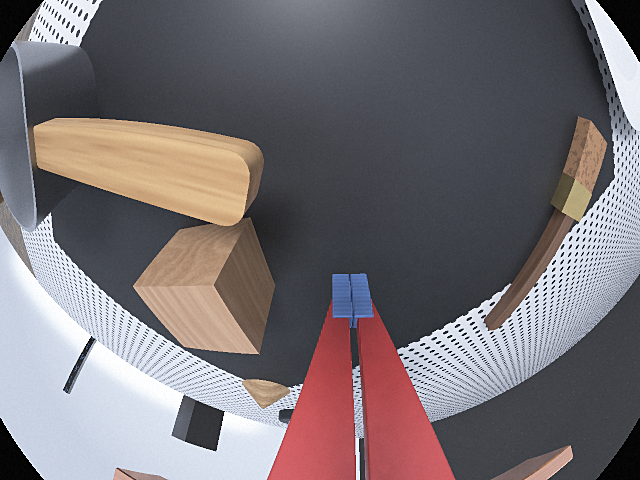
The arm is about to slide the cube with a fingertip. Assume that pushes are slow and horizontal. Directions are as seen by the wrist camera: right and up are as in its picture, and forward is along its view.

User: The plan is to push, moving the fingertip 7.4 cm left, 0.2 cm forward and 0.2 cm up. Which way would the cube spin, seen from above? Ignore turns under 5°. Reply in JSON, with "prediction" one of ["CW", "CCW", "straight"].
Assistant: {"prediction": "CCW"}

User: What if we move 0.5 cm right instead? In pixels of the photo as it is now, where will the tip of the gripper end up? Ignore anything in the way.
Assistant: [359, 279]

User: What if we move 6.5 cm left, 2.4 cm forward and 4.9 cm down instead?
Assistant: [238, 345]

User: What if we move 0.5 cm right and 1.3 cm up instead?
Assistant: [360, 252]

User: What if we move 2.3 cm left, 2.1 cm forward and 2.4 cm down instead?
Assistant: [304, 313]

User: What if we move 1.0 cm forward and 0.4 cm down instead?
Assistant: [346, 283]

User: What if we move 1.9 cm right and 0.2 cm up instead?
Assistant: [388, 274]

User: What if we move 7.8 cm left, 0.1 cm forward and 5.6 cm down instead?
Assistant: [208, 369]
